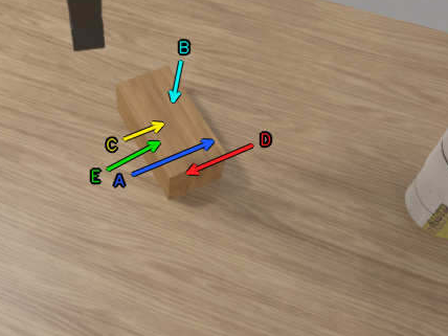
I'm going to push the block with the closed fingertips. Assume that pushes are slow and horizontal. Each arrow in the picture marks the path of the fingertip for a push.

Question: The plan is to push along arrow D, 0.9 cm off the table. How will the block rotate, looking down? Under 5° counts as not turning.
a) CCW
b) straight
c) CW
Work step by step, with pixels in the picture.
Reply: The push goes from [251, 145] to [188, 172].
In the picture, it goes mostly left.
The center of mass is at [168, 130]. Projected to the push's height, it's at [167, 137].
The push's line passes below the center of mass.
Pushing left, below the center of mass, turns it clockwise.
Answer: c
